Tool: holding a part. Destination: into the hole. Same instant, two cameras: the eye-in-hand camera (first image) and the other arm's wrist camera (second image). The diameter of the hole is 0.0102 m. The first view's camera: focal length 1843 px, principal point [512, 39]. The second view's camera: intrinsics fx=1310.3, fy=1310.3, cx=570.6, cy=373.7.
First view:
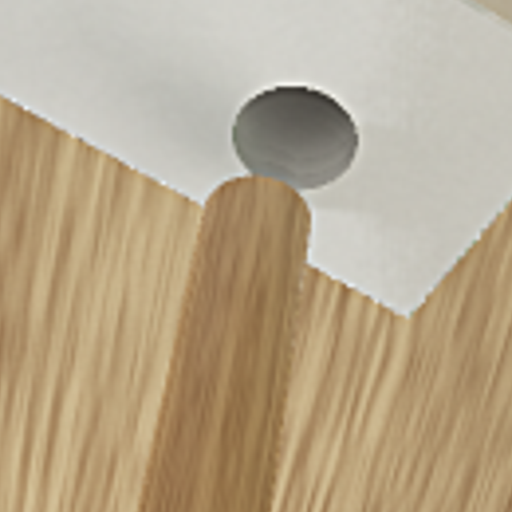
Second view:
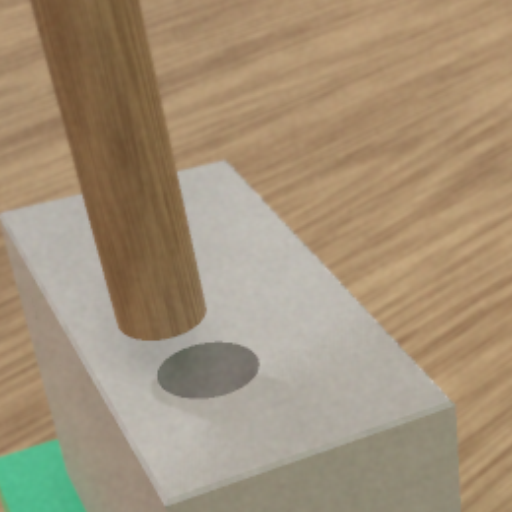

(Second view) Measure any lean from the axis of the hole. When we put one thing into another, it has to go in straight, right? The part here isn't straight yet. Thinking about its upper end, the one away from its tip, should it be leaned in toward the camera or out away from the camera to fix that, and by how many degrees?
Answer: Out away from the camera, 2 degrees.
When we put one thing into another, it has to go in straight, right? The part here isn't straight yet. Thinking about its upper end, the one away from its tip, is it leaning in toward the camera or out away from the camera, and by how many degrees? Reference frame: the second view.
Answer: In toward the camera, 2 degrees.
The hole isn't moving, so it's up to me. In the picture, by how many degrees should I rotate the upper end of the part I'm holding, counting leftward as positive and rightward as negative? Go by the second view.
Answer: -2°
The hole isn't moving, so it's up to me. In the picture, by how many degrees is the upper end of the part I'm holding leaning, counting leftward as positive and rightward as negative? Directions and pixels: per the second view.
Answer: 2°
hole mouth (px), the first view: [295, 139]
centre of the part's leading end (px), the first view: [257, 218]
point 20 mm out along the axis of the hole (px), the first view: [267, 293]
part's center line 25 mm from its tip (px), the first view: [214, 454]
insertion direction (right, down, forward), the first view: [0.00, -0.51, 0.86]
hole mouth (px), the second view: [208, 369]
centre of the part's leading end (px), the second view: [162, 315]
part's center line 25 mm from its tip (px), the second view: [104, 78]
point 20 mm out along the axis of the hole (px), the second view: [177, 193]
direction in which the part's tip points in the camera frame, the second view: [0.01, 0.79, 0.61]
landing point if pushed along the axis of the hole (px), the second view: [174, 377]
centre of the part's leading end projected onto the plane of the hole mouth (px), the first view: [268, 164]
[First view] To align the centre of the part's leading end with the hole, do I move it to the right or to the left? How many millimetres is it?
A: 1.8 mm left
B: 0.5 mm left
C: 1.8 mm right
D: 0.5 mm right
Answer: C
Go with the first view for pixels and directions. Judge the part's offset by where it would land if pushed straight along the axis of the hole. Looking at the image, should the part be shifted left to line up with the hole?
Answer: No
